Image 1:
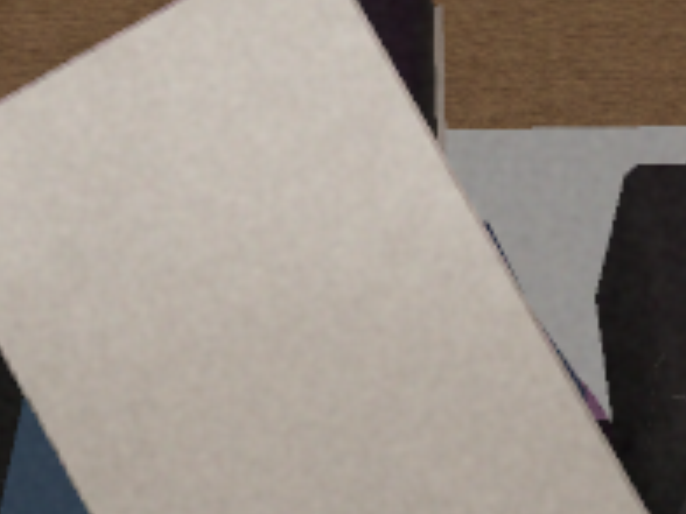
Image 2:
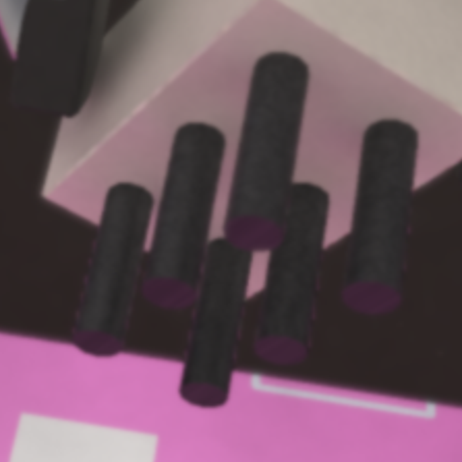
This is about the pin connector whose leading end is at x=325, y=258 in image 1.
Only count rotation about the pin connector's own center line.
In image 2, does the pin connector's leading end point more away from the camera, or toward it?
toward
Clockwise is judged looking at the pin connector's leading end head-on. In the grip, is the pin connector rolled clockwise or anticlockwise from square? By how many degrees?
28° clockwise
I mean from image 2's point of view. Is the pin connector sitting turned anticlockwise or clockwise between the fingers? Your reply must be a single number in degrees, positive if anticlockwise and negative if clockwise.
-28
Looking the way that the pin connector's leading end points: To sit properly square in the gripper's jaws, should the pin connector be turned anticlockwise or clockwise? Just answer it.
clockwise
